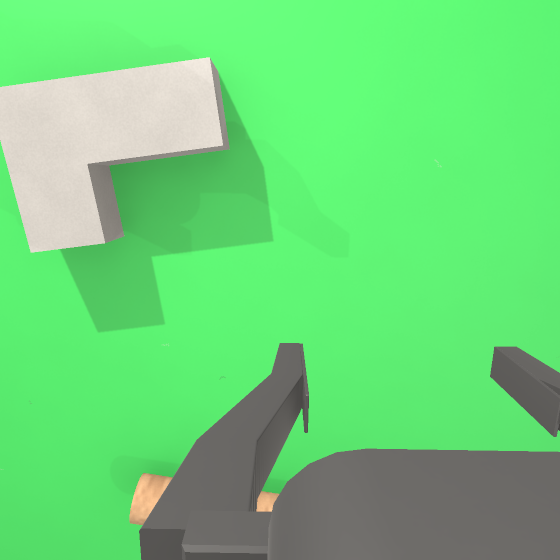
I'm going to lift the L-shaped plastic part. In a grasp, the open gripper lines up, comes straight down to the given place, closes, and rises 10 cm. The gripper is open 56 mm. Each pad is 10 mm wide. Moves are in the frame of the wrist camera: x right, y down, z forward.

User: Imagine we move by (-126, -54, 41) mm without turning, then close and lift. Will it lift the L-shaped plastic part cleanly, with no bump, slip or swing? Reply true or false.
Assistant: true

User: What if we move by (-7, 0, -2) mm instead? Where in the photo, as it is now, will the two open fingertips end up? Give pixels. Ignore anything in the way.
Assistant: (278, 359) and (471, 362)

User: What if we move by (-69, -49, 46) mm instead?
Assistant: (125, 215) and (263, 217)

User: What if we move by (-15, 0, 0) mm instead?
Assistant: (251, 358) and (440, 361)
